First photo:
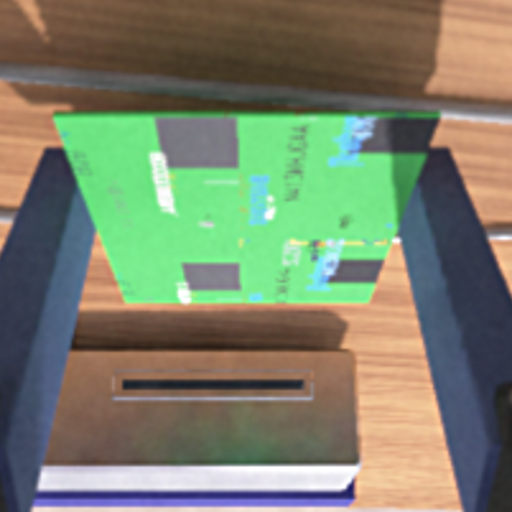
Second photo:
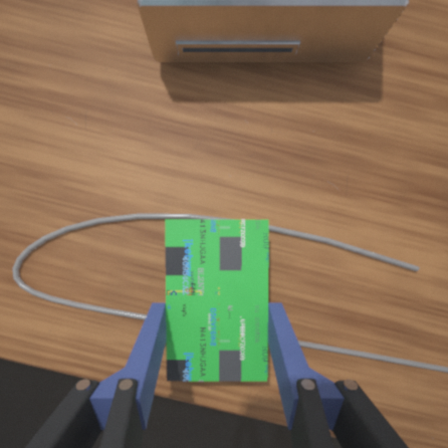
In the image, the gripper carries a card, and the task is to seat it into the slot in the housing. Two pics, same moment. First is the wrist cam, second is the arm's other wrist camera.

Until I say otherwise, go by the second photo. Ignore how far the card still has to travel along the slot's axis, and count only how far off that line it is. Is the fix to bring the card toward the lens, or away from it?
Away from the lens, 1 mm.

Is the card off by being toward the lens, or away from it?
Toward the lens, 1 mm.

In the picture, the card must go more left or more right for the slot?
More right

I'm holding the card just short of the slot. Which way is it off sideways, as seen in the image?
Left.
